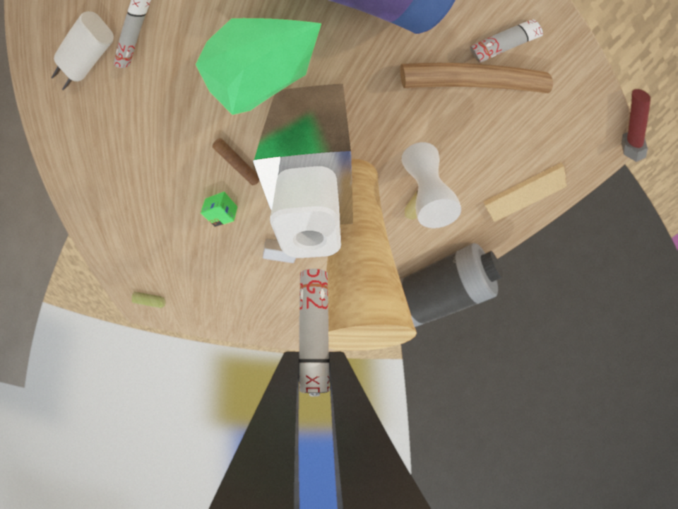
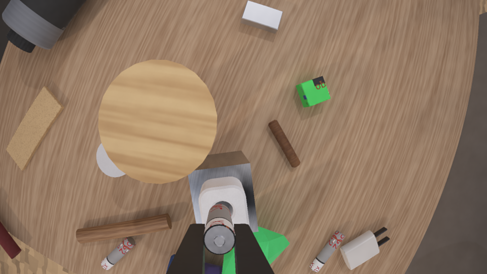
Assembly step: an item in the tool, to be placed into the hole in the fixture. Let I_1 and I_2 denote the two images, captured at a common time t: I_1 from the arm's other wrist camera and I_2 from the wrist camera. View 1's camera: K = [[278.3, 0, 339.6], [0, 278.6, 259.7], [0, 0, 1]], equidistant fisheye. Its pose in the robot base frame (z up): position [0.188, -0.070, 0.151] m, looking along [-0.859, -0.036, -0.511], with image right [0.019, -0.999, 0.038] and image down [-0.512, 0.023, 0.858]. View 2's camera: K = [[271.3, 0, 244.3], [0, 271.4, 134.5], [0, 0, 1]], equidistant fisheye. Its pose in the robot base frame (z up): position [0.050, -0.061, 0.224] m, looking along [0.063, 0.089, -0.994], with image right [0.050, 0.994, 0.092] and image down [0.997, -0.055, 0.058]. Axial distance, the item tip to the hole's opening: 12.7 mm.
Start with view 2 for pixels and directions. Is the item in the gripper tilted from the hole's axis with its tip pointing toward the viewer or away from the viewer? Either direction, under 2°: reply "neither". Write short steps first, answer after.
If it were straight, the item would be seen about 20° from end-on
It's seen about 11° from end-on
Its tail end leans 20 - 11 = 9° toward the viewer, so its tip points away from the viewer
=> away
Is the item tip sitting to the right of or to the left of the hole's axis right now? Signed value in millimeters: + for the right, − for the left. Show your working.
Tip at (219, 214), hole at (222, 211)
Gap along the axis ≈ 12.7 mm
Pushed straight in, it lands at (219, 206)
Its miss has a component of 3.3 px to the left
Scale that way ≈ 1.91 px/mm
Offset = 3.3 / 1.91 = 1.7 mm
=> -1.7
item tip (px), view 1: (313, 272)
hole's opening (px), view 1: (309, 240)
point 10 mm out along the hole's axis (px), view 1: (309, 262)
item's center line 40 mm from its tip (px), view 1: (314, 380)
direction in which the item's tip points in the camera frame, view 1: [-0.03, -0.93, 0.37]
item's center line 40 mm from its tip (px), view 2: (219, 236)
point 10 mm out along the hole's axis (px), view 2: (223, 218)
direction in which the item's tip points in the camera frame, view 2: [-0.09, 0.10, 0.99]
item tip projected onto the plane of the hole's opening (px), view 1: (314, 244)
